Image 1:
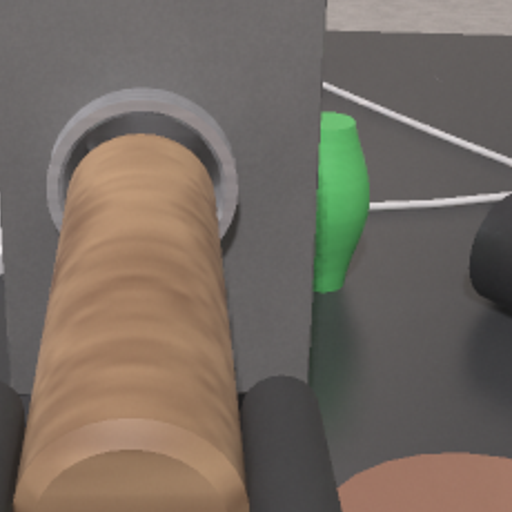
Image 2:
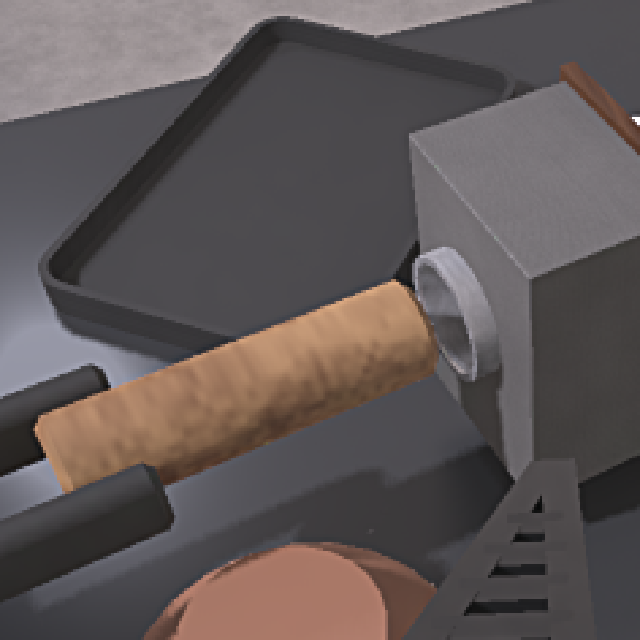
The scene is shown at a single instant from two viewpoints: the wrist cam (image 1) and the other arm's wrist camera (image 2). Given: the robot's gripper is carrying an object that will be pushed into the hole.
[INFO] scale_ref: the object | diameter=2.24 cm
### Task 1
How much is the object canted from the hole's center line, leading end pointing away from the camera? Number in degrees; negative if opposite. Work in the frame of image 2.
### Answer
0
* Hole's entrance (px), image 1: [142, 191]
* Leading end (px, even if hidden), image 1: [141, 199]
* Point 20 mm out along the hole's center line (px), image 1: [140, 244]
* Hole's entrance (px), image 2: [444, 319]
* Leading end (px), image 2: [419, 325]
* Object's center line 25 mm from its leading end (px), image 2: [314, 367]
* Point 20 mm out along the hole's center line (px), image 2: [362, 352]
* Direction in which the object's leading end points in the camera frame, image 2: [0.84, -0.40, 0.37]
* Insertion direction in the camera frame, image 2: [0.84, -0.40, 0.37]
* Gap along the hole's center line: 6.1 mm
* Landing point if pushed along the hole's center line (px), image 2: [444, 315]
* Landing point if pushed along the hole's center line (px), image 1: [141, 183]
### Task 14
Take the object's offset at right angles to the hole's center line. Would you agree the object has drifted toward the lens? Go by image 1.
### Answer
Yes
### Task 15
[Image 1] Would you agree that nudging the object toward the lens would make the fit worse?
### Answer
Yes
